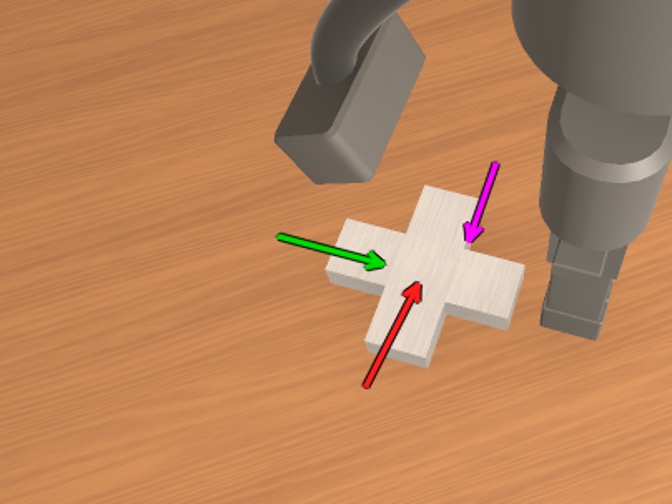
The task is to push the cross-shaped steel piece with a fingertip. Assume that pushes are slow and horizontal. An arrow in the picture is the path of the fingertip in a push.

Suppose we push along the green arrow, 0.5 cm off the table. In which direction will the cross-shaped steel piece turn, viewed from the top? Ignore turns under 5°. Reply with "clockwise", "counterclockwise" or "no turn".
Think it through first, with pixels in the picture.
The push goes from (279, 236) to (381, 263).
In the picture, it goes mostly right.
The center of mass is at (426, 274).
The push's line passes through the center of mass.
Pushing right, through the center of mass, slides it with almost no turn.
Answer: no turn
